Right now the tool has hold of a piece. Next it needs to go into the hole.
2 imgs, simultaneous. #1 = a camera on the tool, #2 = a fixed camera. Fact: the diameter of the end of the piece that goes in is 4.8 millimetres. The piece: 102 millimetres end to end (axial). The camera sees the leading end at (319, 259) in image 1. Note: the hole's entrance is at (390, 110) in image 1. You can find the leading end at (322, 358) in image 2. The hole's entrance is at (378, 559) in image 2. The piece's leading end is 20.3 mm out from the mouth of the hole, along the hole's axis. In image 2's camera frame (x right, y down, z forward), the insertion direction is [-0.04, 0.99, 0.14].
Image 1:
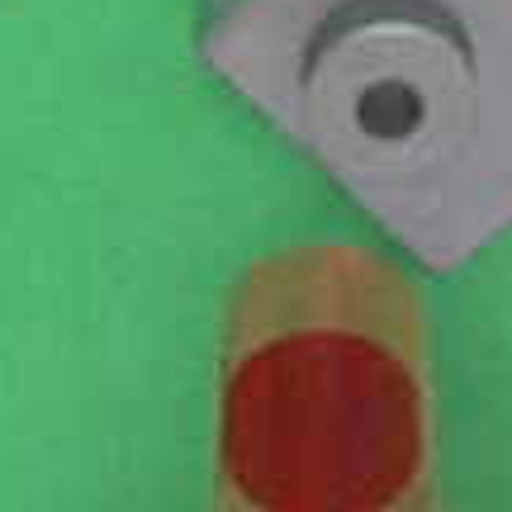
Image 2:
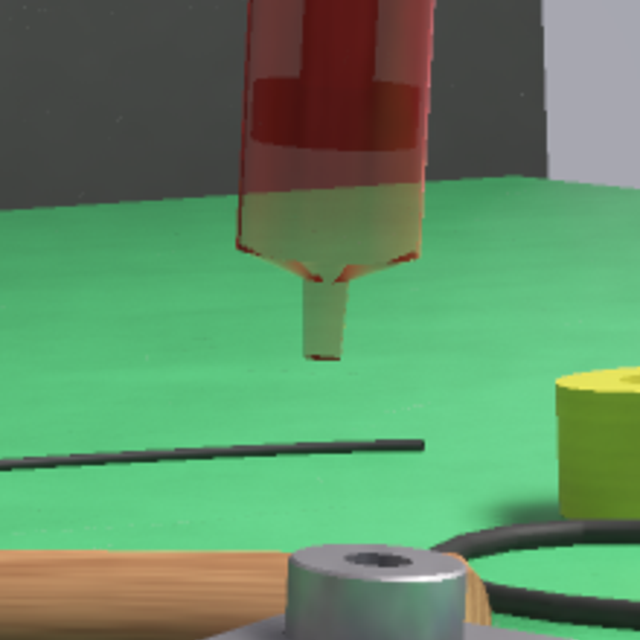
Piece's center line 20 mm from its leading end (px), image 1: (321, 386)
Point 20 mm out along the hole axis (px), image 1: (397, 218)
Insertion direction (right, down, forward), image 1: [0.02, -0.72, 0.69]
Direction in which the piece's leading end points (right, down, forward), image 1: [0.02, -0.72, 0.69]
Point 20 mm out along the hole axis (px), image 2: (388, 372)
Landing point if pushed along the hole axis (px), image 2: (312, 546)
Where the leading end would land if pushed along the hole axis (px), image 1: (317, 149)
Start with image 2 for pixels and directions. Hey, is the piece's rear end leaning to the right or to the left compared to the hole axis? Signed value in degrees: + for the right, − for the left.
0.0
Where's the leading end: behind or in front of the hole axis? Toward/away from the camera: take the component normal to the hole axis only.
Behind
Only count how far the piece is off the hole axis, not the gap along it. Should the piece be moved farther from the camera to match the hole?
No
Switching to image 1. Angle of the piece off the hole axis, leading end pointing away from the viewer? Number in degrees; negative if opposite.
0.0
